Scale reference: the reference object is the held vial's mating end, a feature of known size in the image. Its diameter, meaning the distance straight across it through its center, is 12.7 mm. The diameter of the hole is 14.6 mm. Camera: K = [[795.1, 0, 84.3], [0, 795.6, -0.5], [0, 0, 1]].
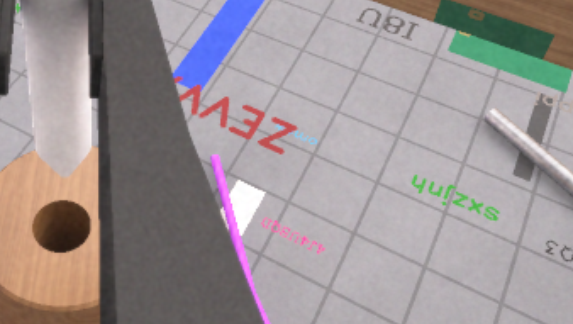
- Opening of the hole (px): (61, 225)
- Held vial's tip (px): (64, 171)
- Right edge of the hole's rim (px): (90, 221)
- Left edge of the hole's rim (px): (32, 230)
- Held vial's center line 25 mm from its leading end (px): (60, 103)
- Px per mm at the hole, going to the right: 4.1
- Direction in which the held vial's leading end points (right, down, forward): [0.02, 0.72, 0.69]
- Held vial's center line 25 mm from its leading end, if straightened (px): (56, 102)
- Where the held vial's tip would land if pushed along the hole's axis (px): (71, 220)
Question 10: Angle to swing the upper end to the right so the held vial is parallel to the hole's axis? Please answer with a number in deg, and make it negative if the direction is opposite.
-2
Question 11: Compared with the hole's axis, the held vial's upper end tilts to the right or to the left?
Right
